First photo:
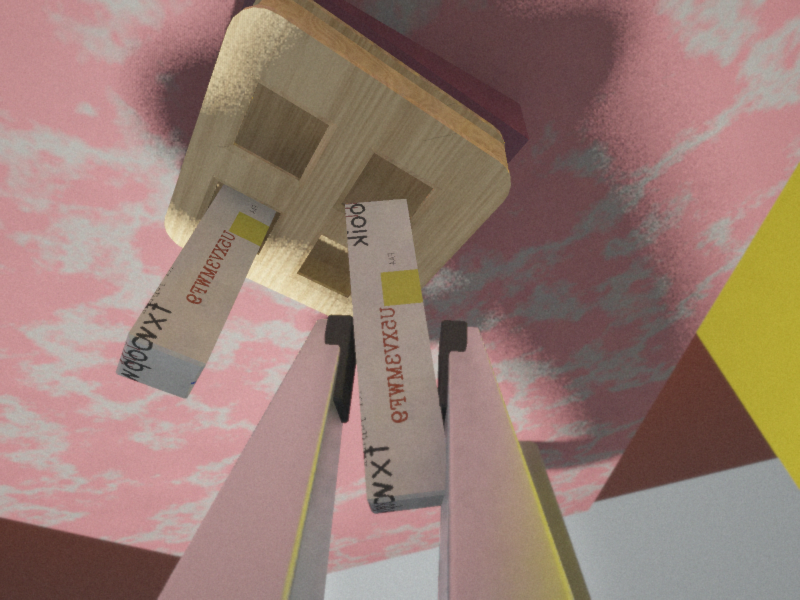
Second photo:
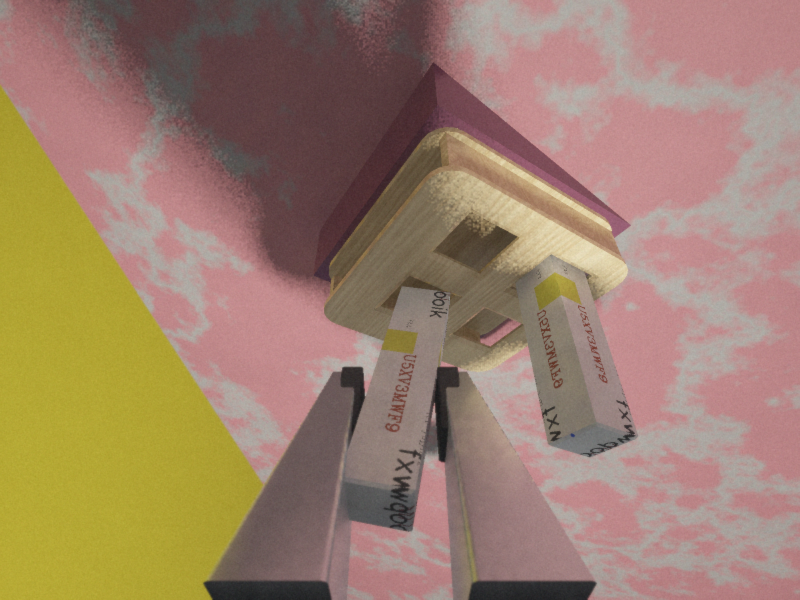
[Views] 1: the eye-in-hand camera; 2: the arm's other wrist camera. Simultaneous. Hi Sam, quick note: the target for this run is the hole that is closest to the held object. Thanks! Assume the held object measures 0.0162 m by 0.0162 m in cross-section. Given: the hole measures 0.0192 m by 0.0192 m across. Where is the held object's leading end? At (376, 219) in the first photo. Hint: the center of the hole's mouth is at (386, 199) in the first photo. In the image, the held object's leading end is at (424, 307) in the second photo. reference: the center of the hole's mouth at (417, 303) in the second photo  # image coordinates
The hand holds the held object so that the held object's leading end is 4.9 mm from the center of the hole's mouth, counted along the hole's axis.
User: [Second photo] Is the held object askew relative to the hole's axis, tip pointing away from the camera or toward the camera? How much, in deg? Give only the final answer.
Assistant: Away, 16 deg

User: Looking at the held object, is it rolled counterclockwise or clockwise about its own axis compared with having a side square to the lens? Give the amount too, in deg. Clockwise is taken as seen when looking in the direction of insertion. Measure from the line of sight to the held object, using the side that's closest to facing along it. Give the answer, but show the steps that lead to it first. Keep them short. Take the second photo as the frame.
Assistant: Across its tip, its midline runs from (403, 304) to (446, 310)
Square to the camera, that would run from (403, 302) to (446, 312)
So it's rolled about 8° counterclockwise
Answer: Counterclockwise, 8 deg

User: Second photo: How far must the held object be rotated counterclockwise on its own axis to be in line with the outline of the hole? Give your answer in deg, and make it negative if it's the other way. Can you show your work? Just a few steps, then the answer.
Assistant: Across its tip, its midline runs from (403, 304) to (446, 310)
Matched to the hole, that would run from (407, 296) to (442, 319)
So it's rolled about 32° counterclockwise
Answer: -32

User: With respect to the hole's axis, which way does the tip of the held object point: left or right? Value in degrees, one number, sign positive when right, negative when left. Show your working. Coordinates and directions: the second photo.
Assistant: Tip at (424, 307)
50 mm back along its center line: (397, 421)
If it were straight, that would be at (430, 450)
The difference has a component of 31.8 px left
At about 3.76 px/mm, that's 31.8 / 3.76 = 8.5 mm
Its back end leans asin(8.5 / 50) = 10° that way, so its tip points right
Answer: 10

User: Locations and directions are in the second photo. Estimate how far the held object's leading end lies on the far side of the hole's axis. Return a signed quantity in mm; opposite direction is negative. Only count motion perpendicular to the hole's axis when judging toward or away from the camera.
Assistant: -3.5

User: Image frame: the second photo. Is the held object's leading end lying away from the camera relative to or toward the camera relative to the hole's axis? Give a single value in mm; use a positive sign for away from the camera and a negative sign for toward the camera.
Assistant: -3.5

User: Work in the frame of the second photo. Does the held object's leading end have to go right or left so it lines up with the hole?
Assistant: Left

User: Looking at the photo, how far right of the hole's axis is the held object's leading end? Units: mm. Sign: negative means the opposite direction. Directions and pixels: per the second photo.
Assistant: 2.5
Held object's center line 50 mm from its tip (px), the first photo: (396, 390)
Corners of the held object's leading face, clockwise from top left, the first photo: (347, 203), (403, 198), (402, 234), (352, 238)
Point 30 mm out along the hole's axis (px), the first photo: (374, 268)
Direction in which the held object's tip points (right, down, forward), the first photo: [-0.11, -0.85, 0.51]
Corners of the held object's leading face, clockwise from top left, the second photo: (404, 287), (448, 292), (444, 327), (403, 321)
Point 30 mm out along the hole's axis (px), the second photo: (419, 377)
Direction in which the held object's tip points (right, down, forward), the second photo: [0.18, -0.57, 0.80]
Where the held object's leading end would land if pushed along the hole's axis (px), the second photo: (424, 296)
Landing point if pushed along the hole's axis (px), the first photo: (378, 209)

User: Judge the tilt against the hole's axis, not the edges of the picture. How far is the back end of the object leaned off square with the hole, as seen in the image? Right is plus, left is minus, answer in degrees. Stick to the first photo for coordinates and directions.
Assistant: 13°
